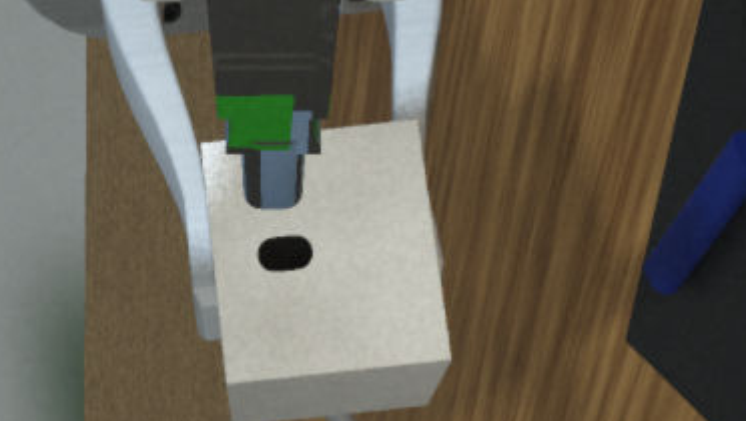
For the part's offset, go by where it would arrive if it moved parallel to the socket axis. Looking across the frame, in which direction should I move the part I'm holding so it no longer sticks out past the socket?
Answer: To the right.

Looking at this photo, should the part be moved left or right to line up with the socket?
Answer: It should be moved right.

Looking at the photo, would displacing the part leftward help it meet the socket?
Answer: No

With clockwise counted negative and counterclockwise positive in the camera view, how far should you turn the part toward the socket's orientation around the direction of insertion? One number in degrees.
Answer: +7°

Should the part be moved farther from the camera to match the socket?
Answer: No

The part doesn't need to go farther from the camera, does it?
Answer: No, it doesn't.
